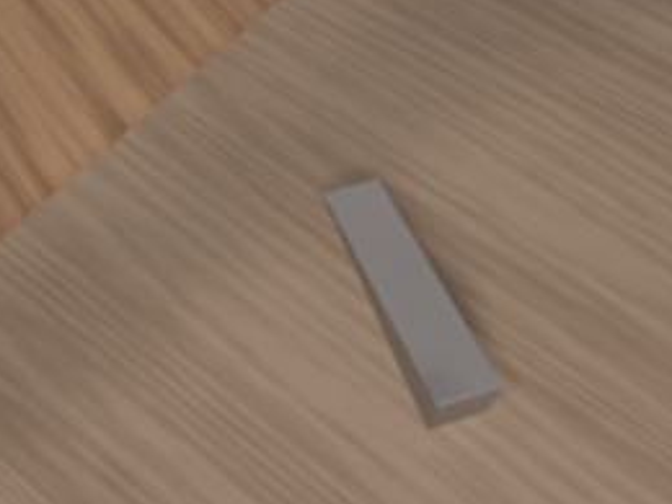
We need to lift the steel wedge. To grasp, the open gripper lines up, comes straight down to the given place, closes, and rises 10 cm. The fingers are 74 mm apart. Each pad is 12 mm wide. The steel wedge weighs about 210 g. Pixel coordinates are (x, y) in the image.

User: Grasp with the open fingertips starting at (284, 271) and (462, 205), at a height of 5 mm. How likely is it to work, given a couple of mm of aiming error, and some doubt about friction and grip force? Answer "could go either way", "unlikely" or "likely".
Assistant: could go either way
